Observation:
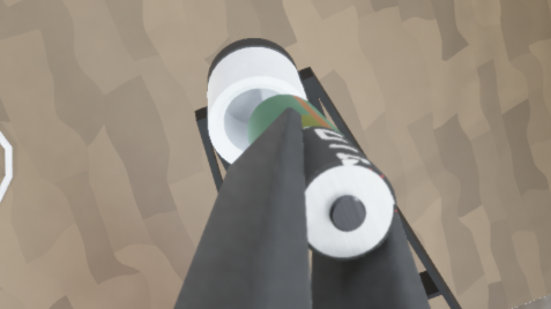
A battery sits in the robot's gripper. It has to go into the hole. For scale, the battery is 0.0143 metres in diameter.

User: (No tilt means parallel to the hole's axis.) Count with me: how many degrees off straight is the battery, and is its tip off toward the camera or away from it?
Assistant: 10.2 degrees, away from the camera.
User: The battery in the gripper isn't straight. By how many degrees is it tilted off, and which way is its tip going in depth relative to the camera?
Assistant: 10.2°, tip away from the camera
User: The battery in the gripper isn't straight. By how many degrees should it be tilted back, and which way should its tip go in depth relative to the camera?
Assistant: 10.2°, tip toward the camera
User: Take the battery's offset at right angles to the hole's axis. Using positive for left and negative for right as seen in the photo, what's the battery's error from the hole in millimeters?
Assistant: -4.5 mm
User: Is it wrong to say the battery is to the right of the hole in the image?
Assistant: No
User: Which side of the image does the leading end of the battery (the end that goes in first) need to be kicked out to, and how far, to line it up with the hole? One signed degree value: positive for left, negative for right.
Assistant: -6.3°
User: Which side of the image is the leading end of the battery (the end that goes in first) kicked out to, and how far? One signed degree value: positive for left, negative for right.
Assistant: 6.3°
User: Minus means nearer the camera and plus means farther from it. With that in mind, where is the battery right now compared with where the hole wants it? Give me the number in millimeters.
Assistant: -6.7 mm
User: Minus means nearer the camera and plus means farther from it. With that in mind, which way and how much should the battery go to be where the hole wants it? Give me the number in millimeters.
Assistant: +6.7 mm
